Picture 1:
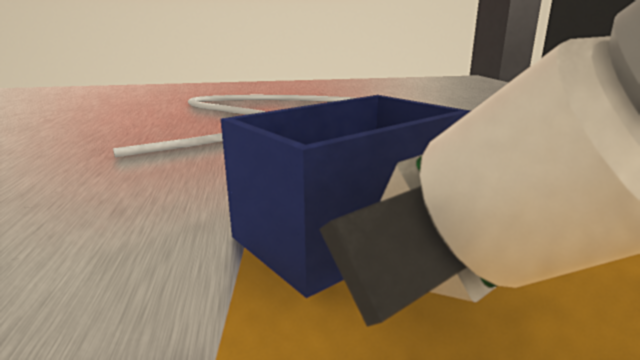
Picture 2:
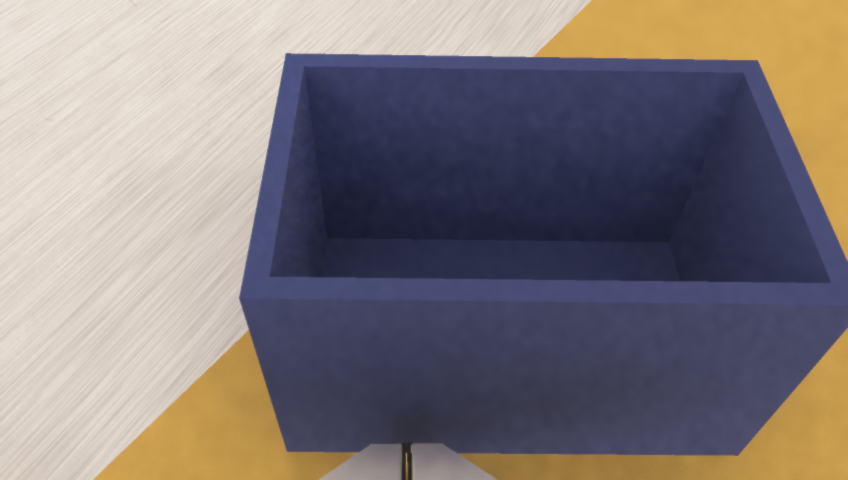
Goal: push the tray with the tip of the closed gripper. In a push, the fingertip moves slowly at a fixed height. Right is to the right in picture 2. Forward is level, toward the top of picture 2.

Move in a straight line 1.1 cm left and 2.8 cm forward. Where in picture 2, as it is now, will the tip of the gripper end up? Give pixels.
(356, 347)

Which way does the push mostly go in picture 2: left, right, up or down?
up

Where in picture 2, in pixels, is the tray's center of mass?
(515, 272)

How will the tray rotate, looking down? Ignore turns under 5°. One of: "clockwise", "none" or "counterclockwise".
clockwise

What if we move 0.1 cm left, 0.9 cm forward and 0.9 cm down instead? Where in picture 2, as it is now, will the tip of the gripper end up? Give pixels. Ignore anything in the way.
(402, 451)
